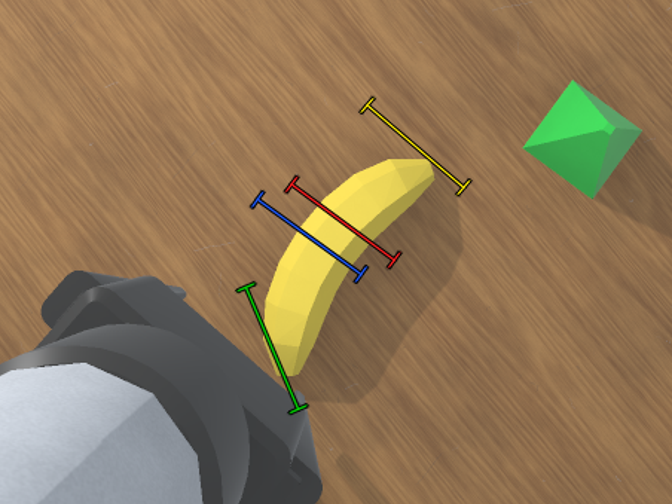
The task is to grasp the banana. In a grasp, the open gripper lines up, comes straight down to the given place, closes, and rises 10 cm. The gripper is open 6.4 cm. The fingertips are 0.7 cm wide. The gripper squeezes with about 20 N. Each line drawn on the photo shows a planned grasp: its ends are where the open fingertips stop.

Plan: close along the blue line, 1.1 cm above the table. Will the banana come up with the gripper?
Yes.
